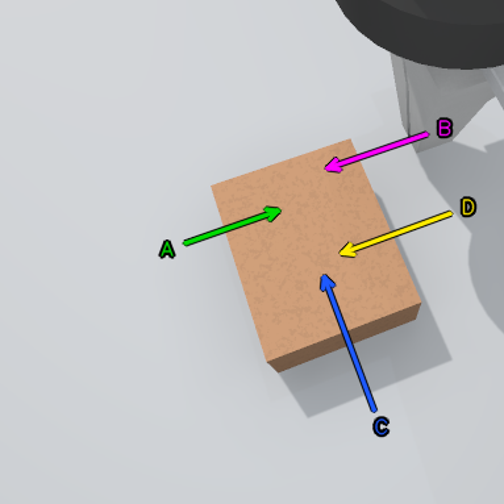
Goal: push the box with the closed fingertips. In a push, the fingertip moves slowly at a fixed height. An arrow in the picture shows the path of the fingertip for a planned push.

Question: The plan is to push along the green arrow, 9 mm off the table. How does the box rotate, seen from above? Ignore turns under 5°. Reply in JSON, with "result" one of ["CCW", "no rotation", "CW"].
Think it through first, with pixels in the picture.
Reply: The push goes from (185, 243) to (278, 210).
In the picture, it goes mostly right.
The center of mass is at (314, 253). Projected to the push's height, it's at (316, 258).
The push's line passes above the center of mass.
Pushing right, above the center of mass, turns it clockwise.
Answer: {"result": "CW"}
